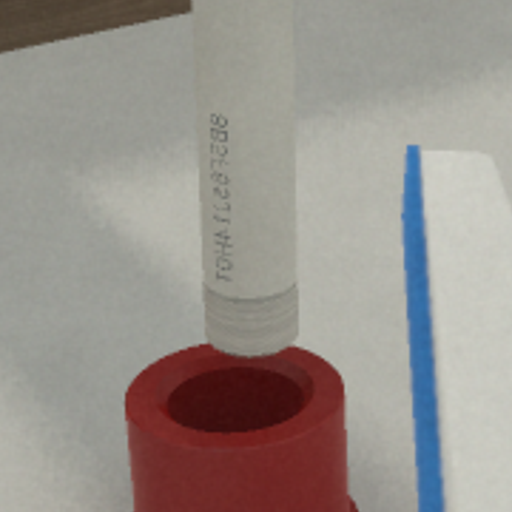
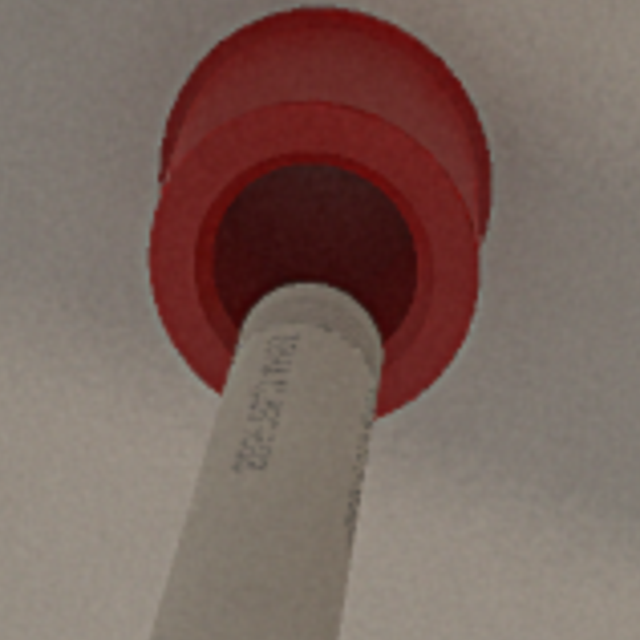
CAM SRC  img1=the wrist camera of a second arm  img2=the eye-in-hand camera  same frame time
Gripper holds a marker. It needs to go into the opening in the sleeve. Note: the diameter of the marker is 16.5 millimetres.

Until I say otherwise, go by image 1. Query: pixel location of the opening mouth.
(234, 391)
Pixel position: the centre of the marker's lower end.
(252, 336)
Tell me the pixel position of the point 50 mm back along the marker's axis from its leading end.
(244, 74)
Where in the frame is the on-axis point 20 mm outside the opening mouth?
(227, 290)
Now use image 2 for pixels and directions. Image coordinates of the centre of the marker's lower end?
(311, 350)
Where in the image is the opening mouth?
(314, 275)
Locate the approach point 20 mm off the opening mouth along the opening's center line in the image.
(304, 346)
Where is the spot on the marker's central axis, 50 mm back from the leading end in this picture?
(262, 568)
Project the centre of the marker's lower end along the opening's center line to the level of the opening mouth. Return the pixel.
(315, 320)
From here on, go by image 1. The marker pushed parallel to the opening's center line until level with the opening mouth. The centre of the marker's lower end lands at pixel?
(254, 379)
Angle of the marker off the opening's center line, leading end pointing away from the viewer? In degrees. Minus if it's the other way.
2
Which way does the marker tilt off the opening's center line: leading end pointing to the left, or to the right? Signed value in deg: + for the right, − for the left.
-2
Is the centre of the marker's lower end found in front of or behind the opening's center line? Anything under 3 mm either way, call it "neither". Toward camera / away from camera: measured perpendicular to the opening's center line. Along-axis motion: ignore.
behind
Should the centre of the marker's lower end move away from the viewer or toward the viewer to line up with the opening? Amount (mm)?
toward, 4 mm
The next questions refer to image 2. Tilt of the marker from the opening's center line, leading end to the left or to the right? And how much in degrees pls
right, 2°
